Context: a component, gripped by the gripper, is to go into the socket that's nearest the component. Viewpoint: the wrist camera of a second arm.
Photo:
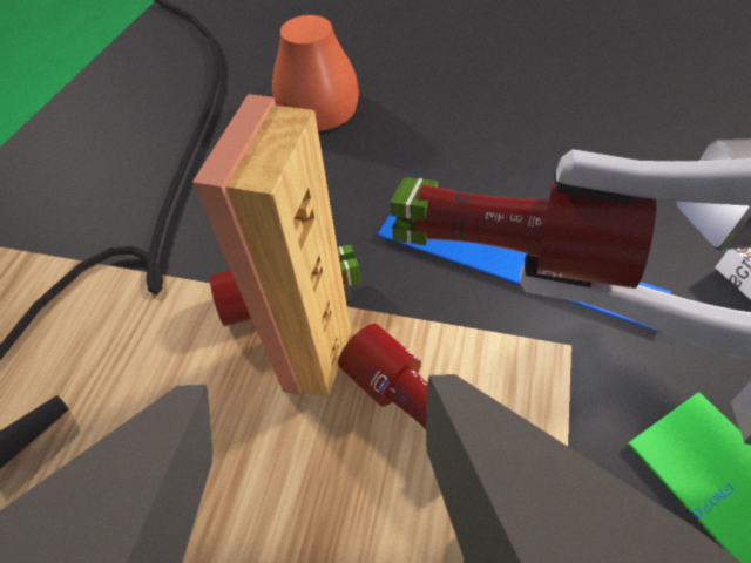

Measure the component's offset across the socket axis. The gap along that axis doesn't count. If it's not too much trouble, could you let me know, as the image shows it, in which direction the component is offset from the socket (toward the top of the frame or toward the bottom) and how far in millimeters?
Toward the top of the frame, 7.4 mm

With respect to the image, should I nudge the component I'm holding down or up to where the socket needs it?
down

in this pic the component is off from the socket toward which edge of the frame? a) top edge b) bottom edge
a

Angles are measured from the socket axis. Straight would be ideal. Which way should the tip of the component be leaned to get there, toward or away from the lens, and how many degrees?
Toward the lens, 6.1°

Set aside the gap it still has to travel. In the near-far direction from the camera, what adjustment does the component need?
Move it nearer the camera.

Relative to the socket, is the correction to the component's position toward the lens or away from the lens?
Toward the lens
